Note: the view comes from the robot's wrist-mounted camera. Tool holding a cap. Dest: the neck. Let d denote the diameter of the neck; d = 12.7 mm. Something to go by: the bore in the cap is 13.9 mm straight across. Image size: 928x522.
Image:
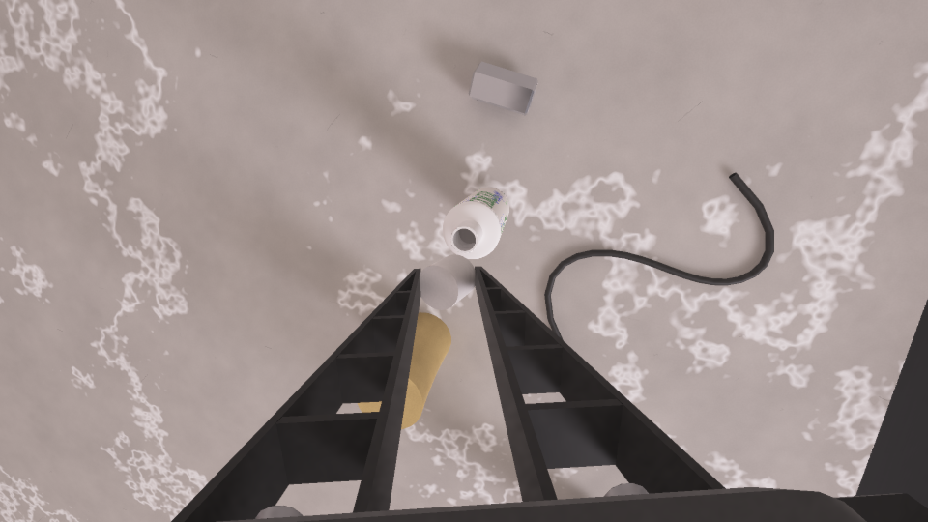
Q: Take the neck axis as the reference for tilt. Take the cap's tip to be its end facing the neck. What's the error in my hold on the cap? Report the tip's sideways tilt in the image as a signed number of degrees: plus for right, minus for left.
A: 16°
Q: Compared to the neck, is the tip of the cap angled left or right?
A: Right.
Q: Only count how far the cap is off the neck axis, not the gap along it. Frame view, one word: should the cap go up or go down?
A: up
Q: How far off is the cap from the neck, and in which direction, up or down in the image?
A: 13.3 mm down
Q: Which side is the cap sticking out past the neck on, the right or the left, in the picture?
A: left
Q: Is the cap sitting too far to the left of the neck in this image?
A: Yes
